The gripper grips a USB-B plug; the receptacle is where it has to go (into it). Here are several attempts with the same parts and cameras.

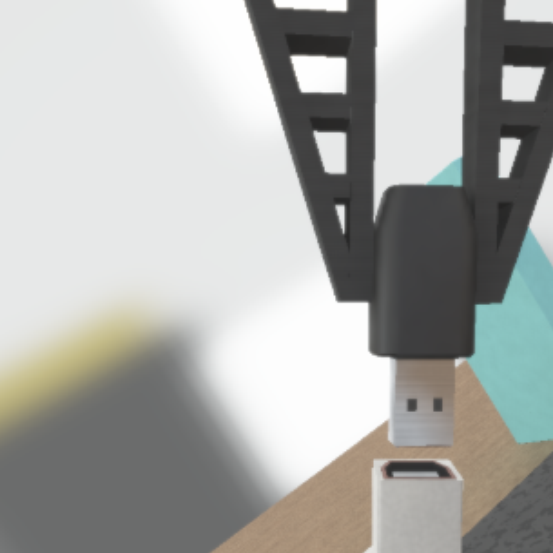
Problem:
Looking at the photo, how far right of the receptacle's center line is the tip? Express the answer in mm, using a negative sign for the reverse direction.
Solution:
0

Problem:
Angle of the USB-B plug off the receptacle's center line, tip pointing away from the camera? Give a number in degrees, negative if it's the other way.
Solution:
-2

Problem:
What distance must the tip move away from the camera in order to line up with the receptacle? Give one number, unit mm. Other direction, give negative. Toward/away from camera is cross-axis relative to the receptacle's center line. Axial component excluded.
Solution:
2

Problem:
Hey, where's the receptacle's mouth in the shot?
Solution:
[415, 469]

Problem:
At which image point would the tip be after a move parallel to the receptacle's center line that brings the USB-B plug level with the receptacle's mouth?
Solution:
[417, 472]

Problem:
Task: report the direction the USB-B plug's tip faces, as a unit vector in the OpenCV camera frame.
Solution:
[-0.01, 1.00, 0.09]

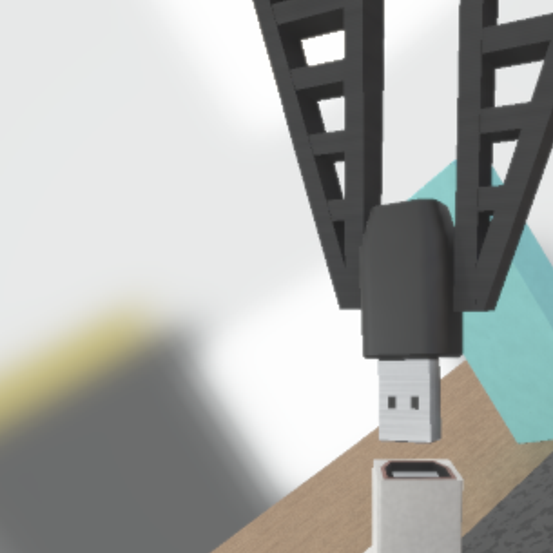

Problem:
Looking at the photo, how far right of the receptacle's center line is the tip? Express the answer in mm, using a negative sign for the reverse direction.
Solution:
0

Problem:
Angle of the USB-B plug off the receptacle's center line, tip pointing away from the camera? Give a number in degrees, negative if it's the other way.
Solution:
-6

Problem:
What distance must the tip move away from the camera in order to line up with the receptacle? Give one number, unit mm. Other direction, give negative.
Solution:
-4

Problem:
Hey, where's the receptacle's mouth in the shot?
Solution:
[415, 469]

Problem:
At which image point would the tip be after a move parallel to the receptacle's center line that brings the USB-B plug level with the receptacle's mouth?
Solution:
[413, 462]

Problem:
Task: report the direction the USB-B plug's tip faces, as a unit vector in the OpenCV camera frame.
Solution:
[0.02, 1.00, 0.01]

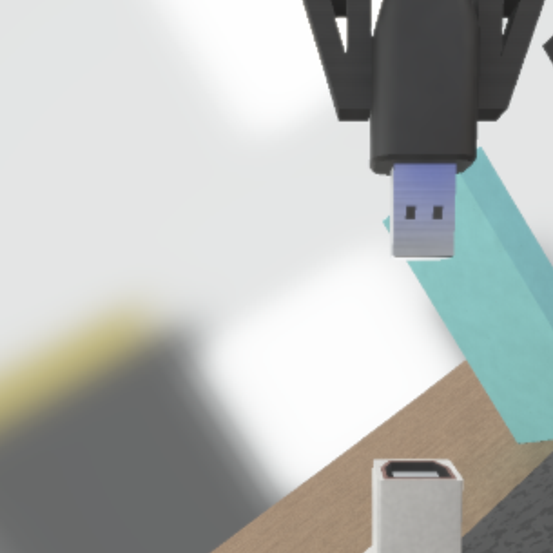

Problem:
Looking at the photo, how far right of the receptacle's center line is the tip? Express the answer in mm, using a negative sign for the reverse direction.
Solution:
0

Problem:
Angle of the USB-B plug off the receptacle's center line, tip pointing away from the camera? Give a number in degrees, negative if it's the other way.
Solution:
0

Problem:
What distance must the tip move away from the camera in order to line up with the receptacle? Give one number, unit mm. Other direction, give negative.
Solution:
0

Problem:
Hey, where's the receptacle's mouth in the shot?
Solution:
[415, 469]

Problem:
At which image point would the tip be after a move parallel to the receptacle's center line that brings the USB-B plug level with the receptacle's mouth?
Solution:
[415, 469]

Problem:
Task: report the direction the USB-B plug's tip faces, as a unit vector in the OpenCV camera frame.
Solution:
[0.00, 0.99, 0.13]

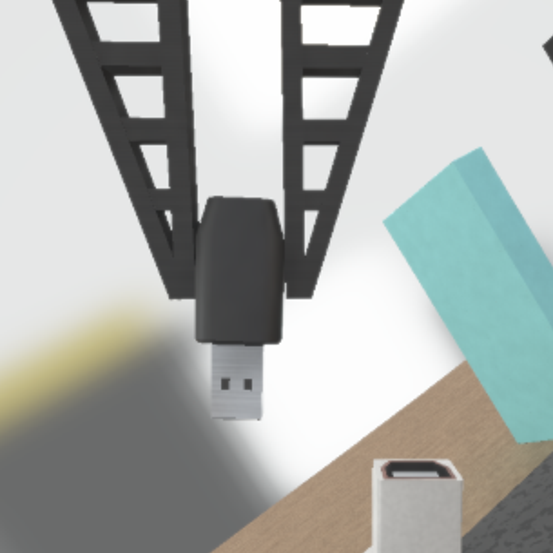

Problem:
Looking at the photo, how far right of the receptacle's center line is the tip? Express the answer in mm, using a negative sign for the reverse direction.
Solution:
-27

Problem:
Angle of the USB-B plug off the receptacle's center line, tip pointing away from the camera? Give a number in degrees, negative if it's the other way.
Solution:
0

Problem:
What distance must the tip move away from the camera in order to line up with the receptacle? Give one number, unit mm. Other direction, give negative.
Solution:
-14

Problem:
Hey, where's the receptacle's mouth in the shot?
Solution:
[415, 469]

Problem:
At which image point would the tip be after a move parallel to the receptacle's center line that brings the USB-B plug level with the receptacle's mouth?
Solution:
[239, 446]

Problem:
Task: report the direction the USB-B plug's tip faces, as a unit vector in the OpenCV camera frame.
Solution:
[-0.04, 0.99, 0.12]

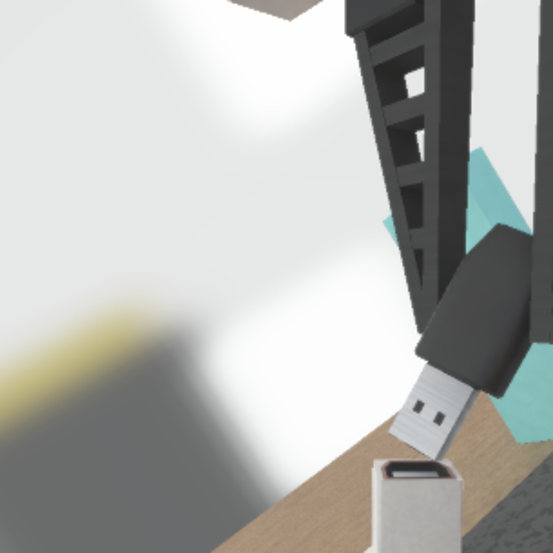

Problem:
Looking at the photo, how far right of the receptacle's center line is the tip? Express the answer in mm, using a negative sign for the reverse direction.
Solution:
0

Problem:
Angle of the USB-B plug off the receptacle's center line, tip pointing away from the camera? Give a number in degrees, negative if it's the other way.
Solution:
-6

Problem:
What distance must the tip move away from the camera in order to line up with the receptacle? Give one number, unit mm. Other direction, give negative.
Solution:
-5

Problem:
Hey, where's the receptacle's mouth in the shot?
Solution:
[415, 469]

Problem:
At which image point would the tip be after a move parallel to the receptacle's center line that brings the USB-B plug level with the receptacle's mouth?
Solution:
[417, 460]

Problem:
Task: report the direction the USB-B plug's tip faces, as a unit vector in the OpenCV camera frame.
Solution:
[-0.46, 0.88, 0.09]
